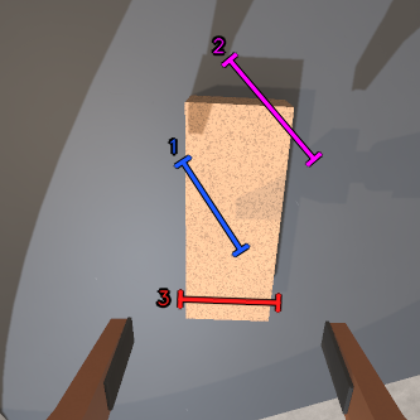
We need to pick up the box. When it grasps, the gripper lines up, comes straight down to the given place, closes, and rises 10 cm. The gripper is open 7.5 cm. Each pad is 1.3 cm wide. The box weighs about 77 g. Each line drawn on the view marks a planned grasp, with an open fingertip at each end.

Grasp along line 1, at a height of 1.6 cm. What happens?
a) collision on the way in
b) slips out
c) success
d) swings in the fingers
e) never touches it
a
